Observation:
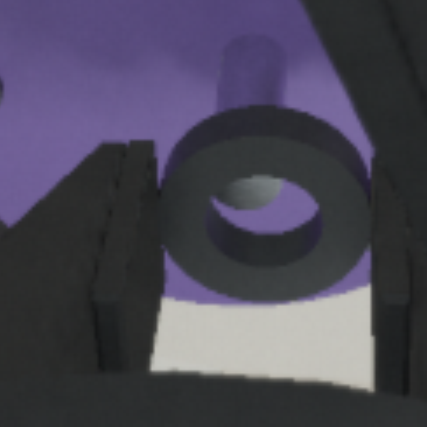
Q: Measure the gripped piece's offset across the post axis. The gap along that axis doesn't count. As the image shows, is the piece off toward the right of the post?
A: Yes
